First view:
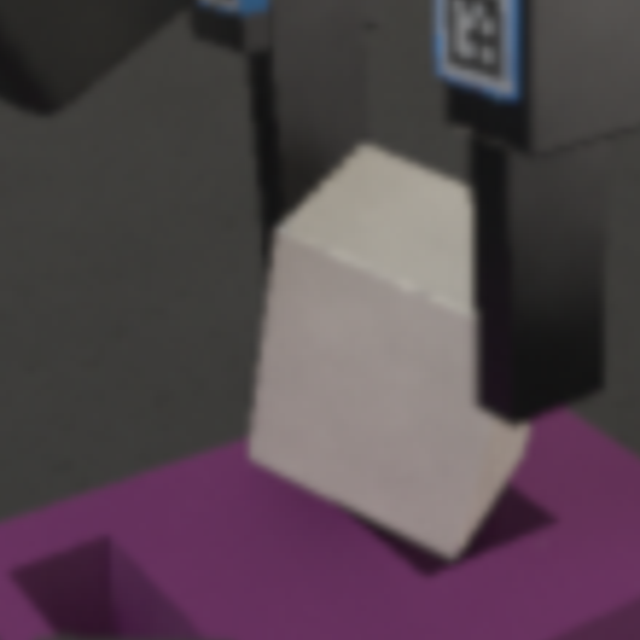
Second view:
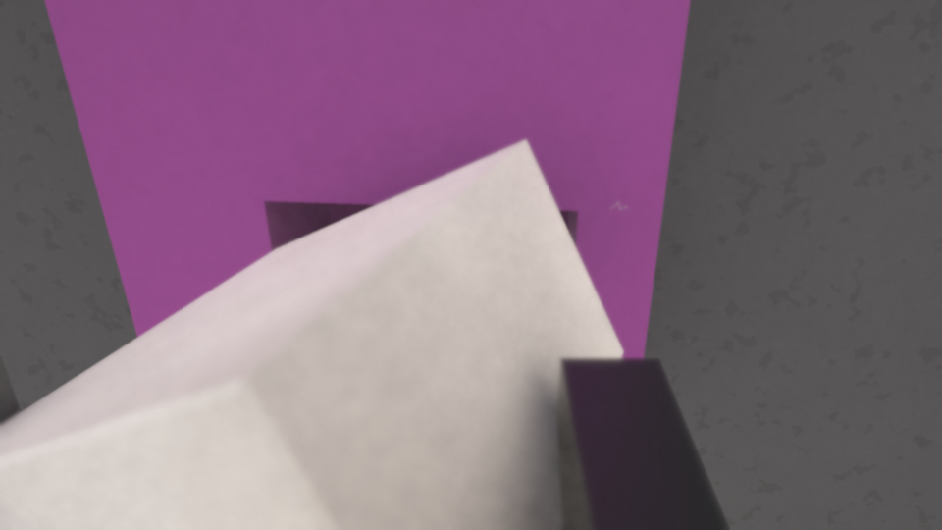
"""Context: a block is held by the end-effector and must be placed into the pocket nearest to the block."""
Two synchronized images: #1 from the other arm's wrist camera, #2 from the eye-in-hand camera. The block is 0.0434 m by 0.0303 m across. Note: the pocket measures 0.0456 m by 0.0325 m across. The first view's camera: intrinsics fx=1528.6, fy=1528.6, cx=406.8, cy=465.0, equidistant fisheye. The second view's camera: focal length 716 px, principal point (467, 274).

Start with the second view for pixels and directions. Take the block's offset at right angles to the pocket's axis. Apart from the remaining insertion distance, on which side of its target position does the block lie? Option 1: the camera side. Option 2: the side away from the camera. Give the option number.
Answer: 1
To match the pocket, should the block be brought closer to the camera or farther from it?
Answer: Farther
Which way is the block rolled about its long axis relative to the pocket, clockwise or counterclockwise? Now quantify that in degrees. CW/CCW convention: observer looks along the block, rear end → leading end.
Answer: counterclockwise, 28°
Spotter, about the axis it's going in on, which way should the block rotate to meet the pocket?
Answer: Clockwise
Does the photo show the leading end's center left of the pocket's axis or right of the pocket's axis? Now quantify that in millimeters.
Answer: right, 2.1 mm
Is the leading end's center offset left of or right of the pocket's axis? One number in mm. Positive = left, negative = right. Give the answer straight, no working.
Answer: -2.1
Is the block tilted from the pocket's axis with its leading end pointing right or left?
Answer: right
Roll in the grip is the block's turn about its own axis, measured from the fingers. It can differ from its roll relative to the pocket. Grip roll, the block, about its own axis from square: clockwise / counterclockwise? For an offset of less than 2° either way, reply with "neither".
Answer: counterclockwise
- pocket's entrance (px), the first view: (420, 490)
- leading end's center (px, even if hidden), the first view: (386, 459)
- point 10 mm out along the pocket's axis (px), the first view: (423, 447)
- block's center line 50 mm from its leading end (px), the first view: (429, 259)
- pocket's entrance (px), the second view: (422, 303)
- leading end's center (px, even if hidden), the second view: (439, 294)
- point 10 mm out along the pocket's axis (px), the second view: (411, 339)
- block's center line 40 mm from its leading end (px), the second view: (273, 476)
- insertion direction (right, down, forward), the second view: [0.10, -0.48, 0.87]
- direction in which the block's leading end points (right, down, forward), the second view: [0.36, -0.40, 0.84]
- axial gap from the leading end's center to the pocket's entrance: 7.2 mm
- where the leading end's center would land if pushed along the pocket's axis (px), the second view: (445, 270)
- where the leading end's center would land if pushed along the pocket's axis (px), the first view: (385, 490)
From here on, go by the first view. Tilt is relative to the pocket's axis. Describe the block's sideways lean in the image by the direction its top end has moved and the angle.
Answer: Right, 7°
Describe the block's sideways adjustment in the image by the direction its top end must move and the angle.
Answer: Left, 7°
